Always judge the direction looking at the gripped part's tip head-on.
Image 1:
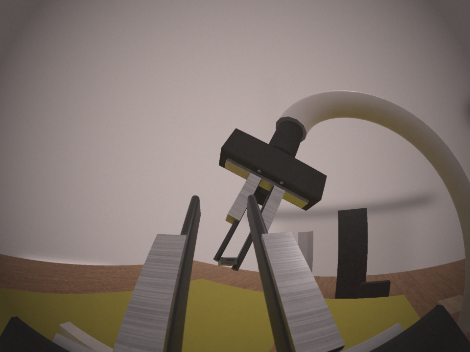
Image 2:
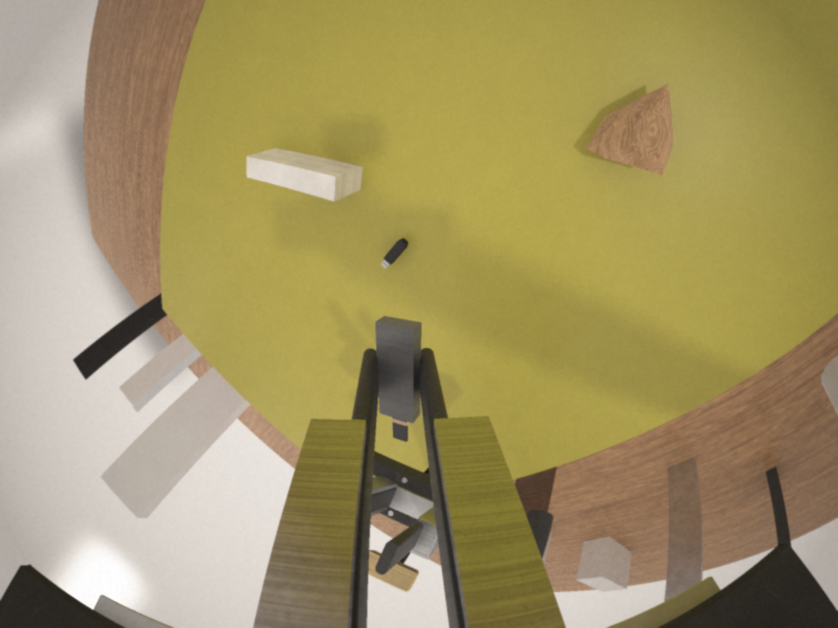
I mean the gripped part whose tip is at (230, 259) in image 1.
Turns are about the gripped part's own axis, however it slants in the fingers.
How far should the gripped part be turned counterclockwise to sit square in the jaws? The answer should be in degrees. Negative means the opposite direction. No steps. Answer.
-27.4
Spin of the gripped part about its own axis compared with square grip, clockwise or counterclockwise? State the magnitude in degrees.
27.4° counterclockwise
